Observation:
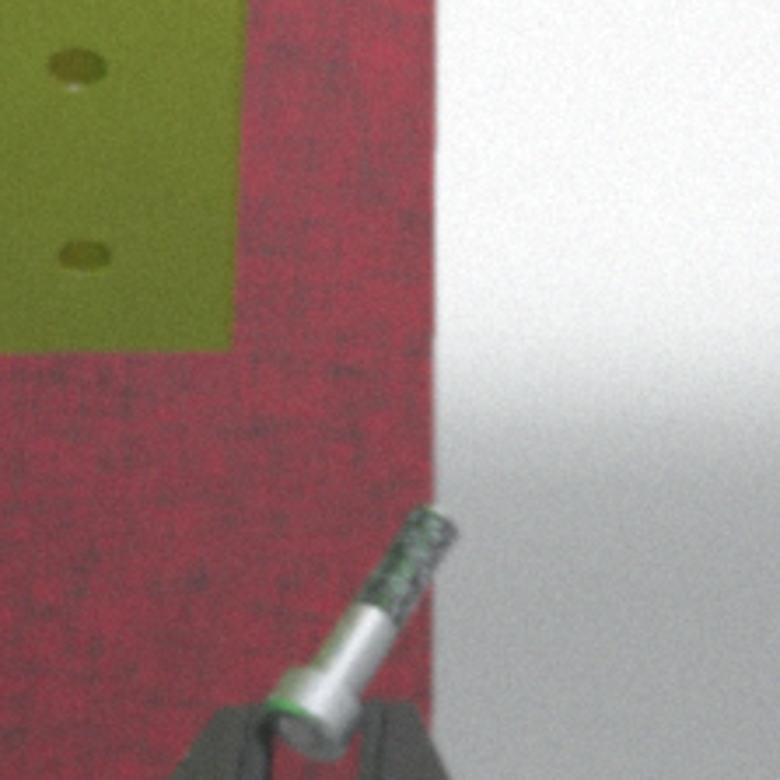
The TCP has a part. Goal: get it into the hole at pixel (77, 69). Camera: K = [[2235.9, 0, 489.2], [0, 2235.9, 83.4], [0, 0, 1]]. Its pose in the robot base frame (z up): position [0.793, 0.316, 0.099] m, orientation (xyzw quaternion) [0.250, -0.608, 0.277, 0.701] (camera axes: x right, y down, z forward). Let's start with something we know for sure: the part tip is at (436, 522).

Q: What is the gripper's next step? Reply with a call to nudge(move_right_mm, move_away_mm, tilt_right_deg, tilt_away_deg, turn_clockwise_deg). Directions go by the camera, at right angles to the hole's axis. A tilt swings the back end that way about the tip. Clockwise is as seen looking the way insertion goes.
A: nudge(-26.4, -6.4, 32, -1, 0)
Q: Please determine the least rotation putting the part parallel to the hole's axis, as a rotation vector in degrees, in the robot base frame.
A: [32, 0, -2]
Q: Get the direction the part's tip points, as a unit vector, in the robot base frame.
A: [0.04, -0.84, 0.53]
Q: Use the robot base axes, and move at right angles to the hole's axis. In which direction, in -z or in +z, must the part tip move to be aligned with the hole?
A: -z
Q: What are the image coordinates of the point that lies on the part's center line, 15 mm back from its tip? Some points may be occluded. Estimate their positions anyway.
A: (329, 690)
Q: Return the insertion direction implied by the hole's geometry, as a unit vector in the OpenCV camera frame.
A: [-0.08, -0.72, 0.69]
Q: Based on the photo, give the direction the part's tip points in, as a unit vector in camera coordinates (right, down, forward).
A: [0.46, -0.63, 0.63]
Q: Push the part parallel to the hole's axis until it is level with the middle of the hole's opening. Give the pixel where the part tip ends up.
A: (404, 119)
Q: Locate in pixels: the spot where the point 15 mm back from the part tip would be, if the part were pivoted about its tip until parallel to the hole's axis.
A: (451, 715)
